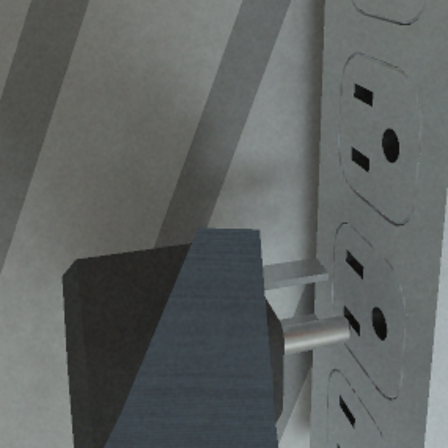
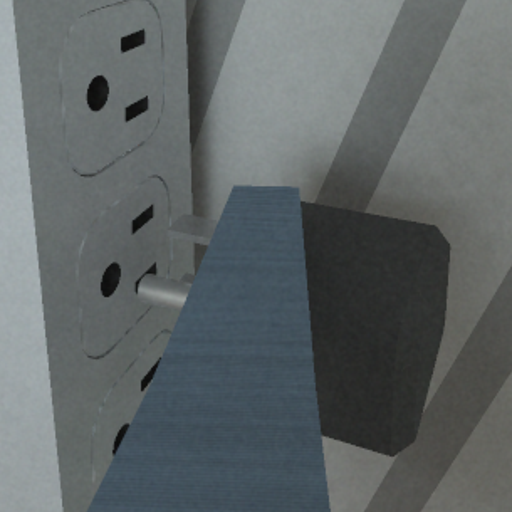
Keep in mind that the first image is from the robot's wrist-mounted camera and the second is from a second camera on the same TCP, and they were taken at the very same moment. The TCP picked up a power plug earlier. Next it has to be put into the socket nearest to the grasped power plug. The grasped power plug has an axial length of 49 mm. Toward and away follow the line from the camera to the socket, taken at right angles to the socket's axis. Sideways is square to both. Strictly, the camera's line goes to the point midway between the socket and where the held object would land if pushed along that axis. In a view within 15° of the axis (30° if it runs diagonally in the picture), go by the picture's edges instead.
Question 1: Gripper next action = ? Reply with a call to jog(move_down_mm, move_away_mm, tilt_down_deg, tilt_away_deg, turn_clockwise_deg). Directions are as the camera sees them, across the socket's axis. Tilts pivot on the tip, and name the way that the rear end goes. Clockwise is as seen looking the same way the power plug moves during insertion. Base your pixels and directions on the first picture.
jog(0.1, -0.2, 0, 0, 0)
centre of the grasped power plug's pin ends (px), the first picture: (333, 311)
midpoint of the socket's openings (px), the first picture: (364, 306)
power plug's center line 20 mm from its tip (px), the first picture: (233, 329)
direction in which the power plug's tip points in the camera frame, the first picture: [0.96, -0.07, 0.28]
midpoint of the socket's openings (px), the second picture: (129, 262)
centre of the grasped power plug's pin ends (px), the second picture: (160, 269)
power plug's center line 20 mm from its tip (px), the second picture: (261, 293)
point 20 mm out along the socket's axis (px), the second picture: (227, 285)
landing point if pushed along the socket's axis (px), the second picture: (130, 261)
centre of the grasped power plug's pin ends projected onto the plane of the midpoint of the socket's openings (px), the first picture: (364, 305)
